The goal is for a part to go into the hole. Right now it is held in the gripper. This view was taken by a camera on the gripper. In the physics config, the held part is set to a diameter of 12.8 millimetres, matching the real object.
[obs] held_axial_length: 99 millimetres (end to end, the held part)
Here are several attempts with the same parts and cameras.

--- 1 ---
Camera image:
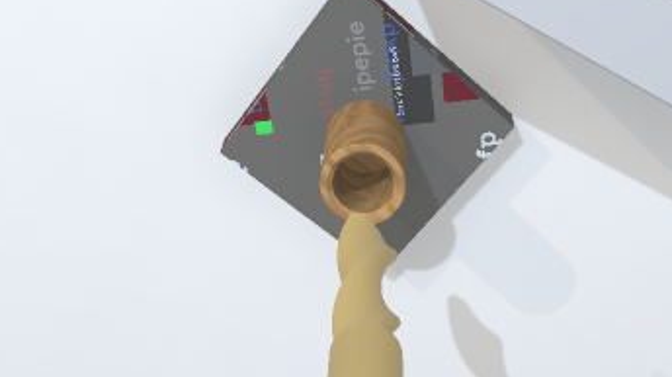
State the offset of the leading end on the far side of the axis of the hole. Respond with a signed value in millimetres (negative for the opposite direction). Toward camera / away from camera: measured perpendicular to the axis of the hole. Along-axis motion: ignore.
-0.8
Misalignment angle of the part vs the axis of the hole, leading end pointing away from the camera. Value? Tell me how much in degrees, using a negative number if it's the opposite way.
5
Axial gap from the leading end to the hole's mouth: 28.0 mm

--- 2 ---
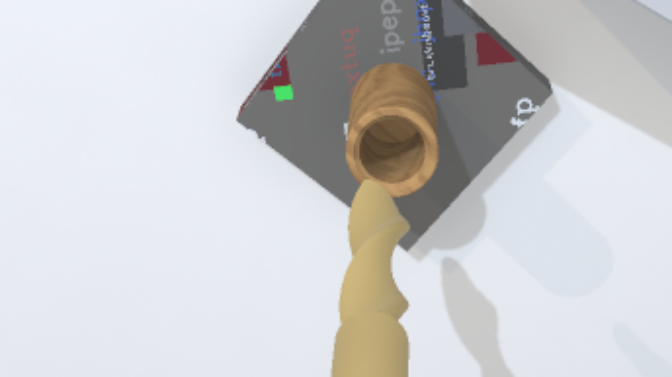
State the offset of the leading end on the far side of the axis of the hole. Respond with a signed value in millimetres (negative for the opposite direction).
5.5
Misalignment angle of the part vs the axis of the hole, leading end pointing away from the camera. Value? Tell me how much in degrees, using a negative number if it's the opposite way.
0
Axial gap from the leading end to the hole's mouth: 14.1 mm
